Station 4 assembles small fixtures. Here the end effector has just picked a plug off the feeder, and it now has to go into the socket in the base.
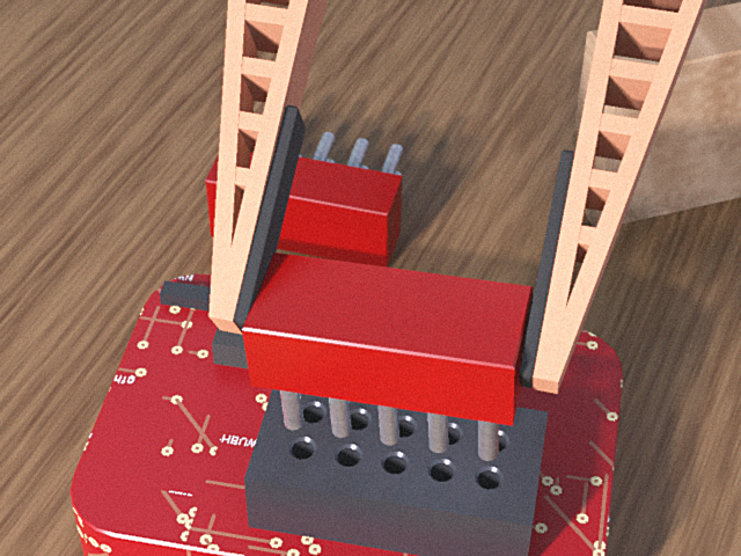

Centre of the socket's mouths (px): (399, 444)
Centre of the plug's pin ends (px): (395, 418)
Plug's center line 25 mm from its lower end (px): (388, 312)
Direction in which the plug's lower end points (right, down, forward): [0.05, 0.71, 0.70]
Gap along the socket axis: 12 mm
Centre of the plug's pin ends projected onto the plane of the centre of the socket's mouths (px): (393, 465)

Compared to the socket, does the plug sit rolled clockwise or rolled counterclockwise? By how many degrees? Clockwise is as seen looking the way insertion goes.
Clockwise, 3°

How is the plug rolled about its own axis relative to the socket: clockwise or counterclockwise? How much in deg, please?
Clockwise, 3°

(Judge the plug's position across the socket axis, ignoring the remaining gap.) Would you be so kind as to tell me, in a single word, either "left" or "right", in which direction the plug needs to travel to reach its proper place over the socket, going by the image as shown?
right

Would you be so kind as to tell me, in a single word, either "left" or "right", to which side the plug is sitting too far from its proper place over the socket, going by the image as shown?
left

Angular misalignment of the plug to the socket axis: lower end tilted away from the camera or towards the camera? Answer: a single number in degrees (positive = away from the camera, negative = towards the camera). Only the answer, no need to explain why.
-1

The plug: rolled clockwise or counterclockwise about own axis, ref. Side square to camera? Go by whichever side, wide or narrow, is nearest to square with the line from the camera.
Clockwise

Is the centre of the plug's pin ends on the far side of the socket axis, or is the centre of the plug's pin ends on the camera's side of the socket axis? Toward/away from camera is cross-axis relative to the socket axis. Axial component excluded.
Camera's side

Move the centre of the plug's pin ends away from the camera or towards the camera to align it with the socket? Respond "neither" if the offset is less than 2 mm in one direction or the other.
Away
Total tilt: 4°
